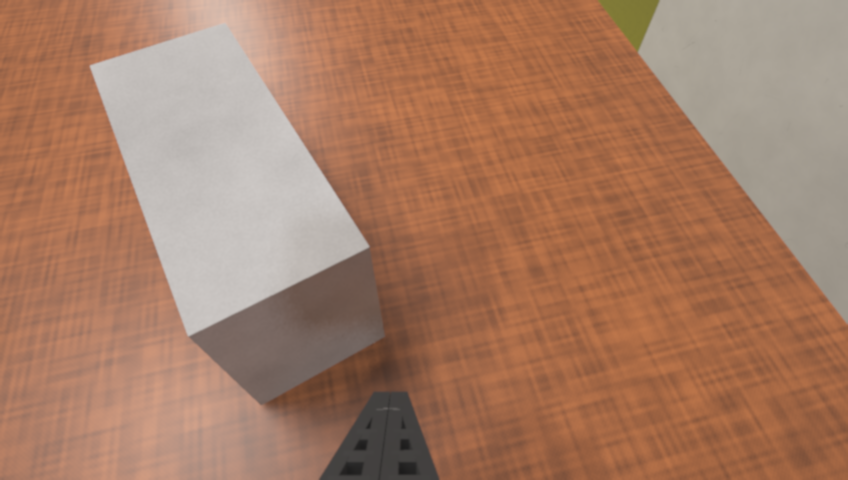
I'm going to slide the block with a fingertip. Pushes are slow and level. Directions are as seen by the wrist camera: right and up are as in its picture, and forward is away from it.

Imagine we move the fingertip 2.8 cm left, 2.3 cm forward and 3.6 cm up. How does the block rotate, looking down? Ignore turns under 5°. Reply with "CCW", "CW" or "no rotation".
no rotation

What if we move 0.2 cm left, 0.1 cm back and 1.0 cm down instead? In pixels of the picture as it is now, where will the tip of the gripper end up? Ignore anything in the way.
[381, 442]

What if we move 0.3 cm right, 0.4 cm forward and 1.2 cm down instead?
[403, 442]

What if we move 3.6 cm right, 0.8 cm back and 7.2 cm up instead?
[540, 112]

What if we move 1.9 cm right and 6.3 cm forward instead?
[451, 348]

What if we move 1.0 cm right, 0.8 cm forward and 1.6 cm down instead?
[428, 451]

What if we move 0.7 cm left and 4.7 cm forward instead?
[380, 358]

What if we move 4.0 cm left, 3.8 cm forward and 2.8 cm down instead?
[277, 449]
